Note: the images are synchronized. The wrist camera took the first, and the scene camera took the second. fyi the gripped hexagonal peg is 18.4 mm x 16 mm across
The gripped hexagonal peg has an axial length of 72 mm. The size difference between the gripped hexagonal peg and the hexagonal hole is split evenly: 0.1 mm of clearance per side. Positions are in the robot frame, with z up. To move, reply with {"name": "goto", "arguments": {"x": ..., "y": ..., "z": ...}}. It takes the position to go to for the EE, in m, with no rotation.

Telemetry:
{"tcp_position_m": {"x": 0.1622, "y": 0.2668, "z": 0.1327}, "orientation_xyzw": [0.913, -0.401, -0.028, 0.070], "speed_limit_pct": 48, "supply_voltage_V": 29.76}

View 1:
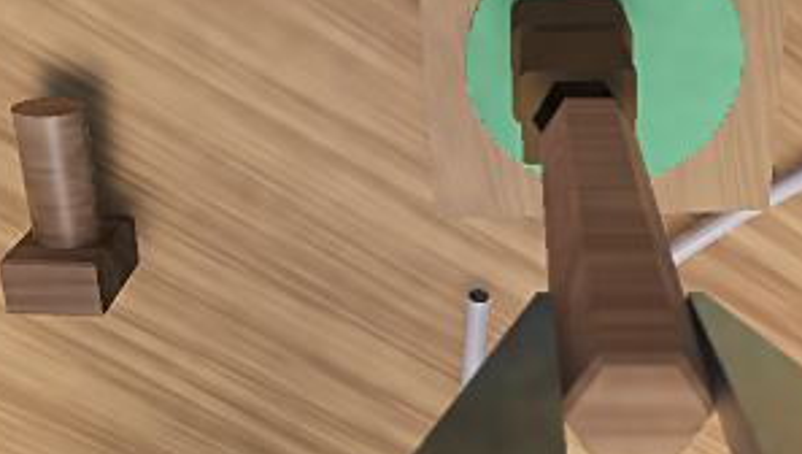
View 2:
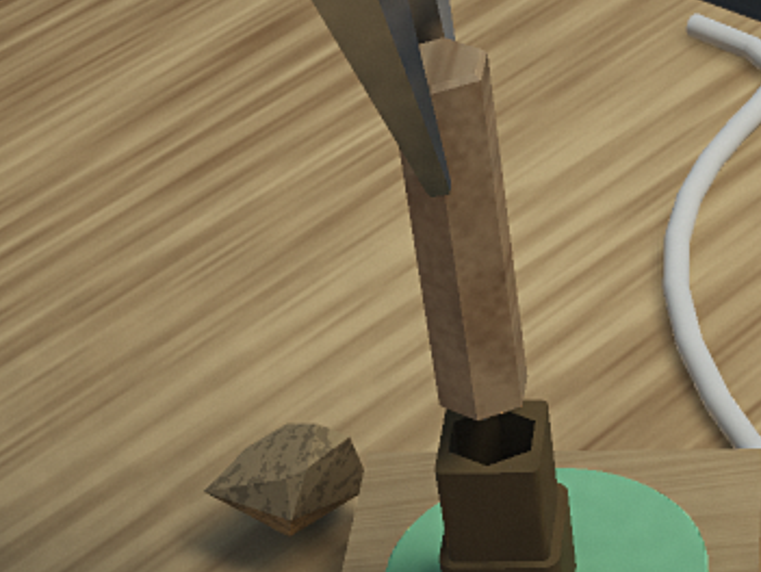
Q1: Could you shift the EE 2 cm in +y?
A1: {"name": "goto", "arguments": {"x": 0.1622, "y": 0.2868, "z": 0.1327}}
